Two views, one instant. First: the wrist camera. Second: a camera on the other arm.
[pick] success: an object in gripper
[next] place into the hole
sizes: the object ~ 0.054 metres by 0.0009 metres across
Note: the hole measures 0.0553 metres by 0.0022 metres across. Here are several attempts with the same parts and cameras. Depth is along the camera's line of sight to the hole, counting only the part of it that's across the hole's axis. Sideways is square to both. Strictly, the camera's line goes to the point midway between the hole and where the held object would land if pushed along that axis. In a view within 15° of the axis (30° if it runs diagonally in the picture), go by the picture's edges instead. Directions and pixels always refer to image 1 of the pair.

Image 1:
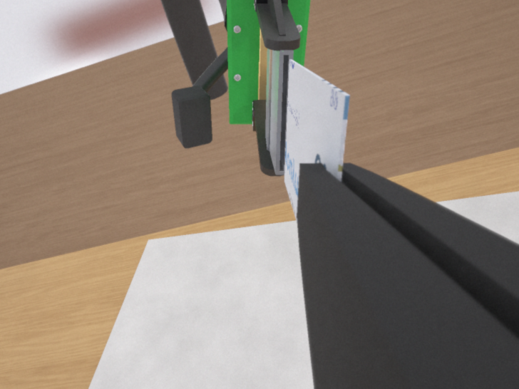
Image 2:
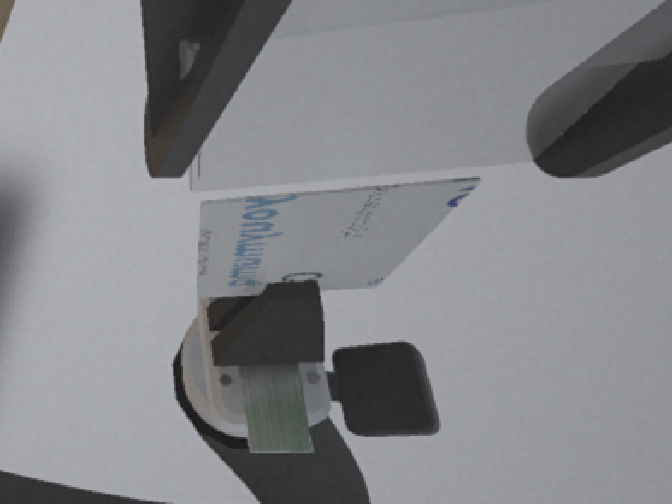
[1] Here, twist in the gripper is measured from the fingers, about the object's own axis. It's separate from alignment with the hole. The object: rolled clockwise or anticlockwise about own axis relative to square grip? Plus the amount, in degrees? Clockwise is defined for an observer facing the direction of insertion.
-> 0°
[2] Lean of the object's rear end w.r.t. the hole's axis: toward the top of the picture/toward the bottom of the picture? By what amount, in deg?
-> 0°
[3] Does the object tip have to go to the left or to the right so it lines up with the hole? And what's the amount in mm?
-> 0.0 mm

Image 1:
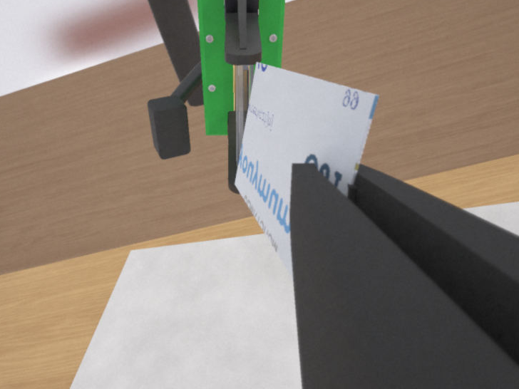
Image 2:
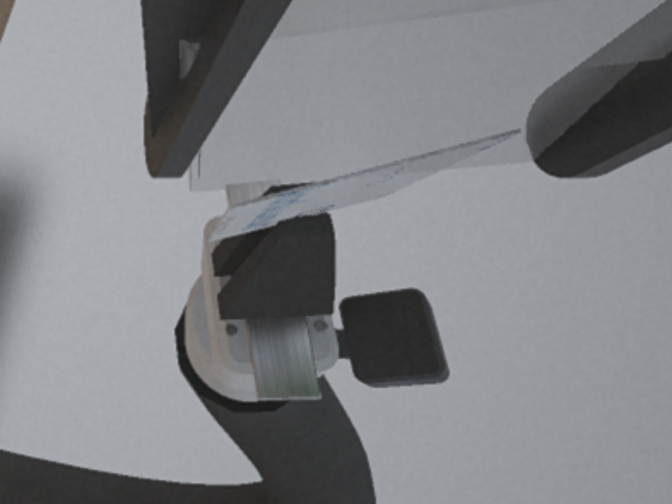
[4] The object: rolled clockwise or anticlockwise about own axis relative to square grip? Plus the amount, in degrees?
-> Clockwise, 10°
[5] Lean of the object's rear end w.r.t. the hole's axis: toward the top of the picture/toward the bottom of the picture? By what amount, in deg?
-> 0°
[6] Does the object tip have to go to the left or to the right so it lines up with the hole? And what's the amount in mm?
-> Right, 0.3 mm

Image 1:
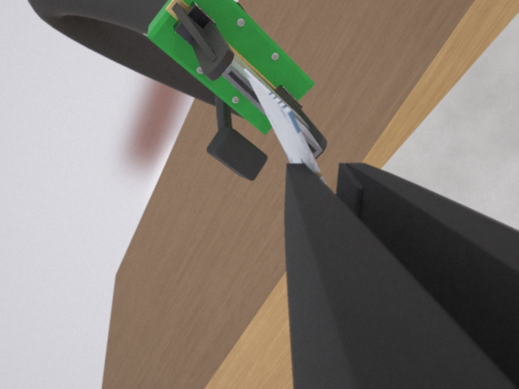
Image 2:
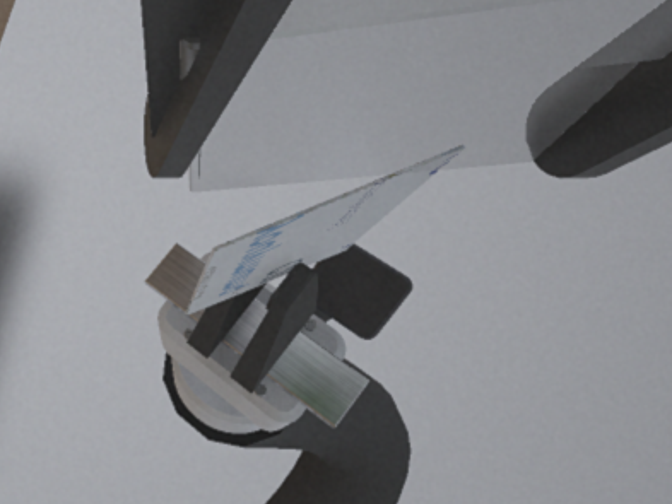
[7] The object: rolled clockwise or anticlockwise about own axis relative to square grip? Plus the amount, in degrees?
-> Anticlockwise, 27°
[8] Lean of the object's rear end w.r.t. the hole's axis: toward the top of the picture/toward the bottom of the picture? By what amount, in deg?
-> 0°
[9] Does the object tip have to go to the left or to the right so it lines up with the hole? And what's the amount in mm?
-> Right, 1.5 mm

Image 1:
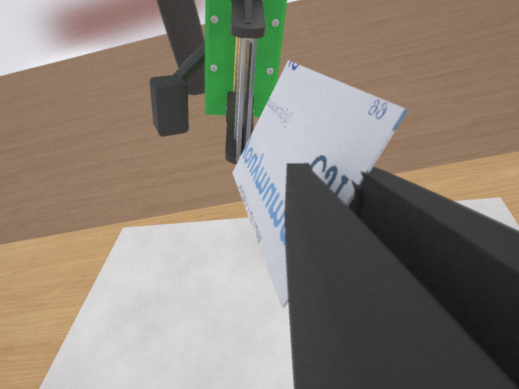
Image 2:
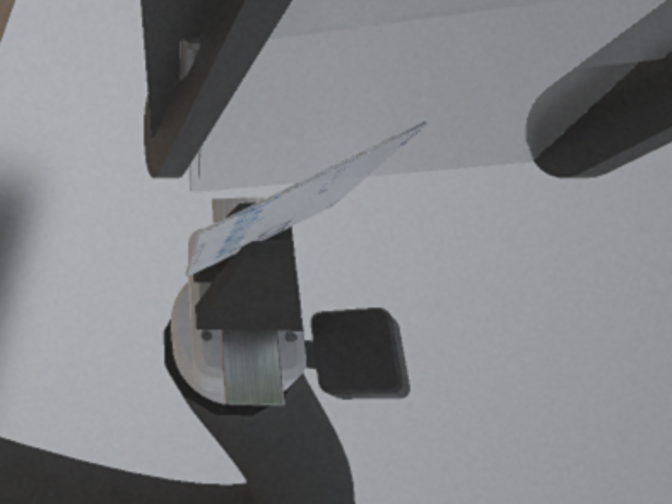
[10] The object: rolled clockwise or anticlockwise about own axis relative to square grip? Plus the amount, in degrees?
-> Clockwise, 26°
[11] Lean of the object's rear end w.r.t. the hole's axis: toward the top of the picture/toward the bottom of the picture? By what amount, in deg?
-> Down, 2°
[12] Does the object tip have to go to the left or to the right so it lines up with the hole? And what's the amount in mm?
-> Left, 5.6 mm

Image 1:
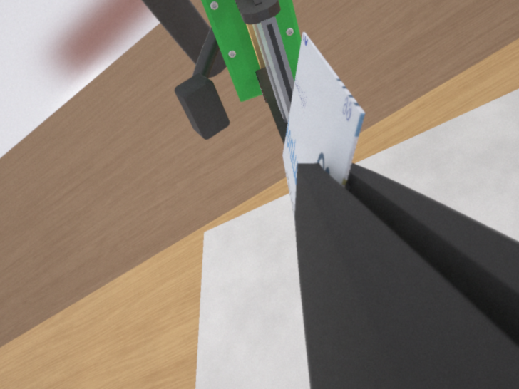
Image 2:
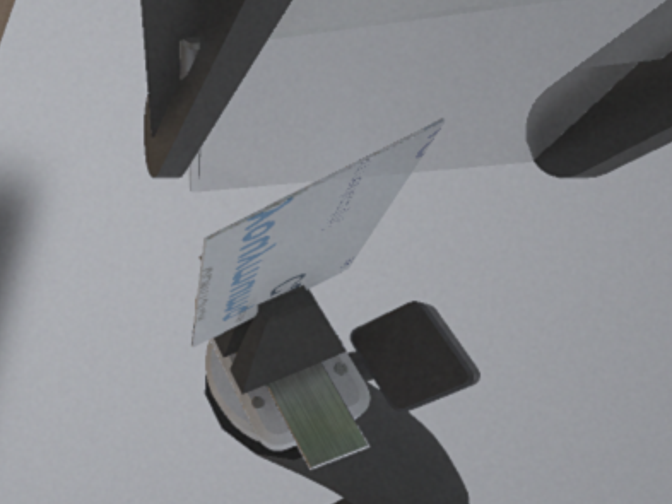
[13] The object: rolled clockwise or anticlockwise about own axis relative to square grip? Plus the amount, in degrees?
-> Clockwise, 5°
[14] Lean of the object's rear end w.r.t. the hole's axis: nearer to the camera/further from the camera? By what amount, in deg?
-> Further, 1°
